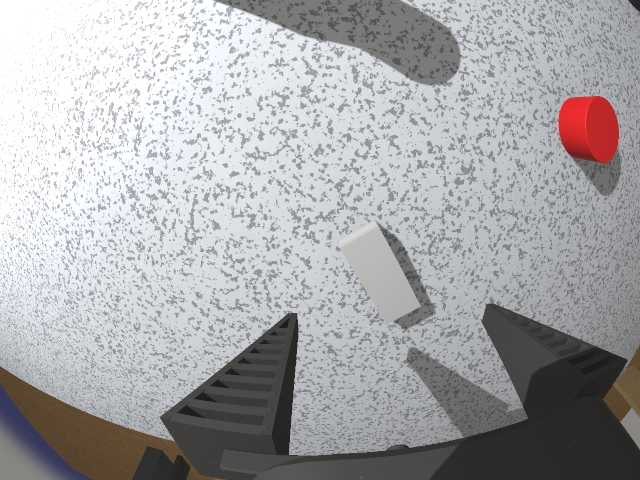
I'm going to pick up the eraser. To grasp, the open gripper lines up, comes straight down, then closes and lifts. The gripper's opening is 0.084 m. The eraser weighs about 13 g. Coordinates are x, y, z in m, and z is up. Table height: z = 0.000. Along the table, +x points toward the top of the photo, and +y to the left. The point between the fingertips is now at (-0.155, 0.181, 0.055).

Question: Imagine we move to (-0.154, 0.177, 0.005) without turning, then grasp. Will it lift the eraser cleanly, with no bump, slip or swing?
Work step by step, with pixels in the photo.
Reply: Open fingertips: (312, 269) and (452, 266)
Their height above the table: 0.005 m
Way in: clear.
The fingers overlap it by 0.007 m from their tips.
Width at the pads: 0.031 m
Once gripped, the pads press on it about 5° from head-on.
Weight: about 13 g
Center of mass: (381, 274), 0.004 m horizontally from the middle of where it's gripped
The pads can hold that.
Answer: Yes
